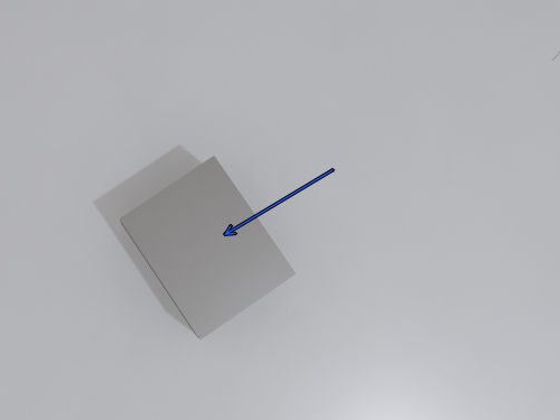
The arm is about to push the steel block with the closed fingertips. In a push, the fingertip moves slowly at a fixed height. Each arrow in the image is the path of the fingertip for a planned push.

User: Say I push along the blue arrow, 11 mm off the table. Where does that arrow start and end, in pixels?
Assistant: From [332, 170] to [225, 234]

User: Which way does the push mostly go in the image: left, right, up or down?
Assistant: left

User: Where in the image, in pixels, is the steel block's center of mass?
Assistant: [203, 247]

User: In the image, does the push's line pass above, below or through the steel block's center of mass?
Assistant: Through it

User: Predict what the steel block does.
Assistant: It slides along with almost no turn.
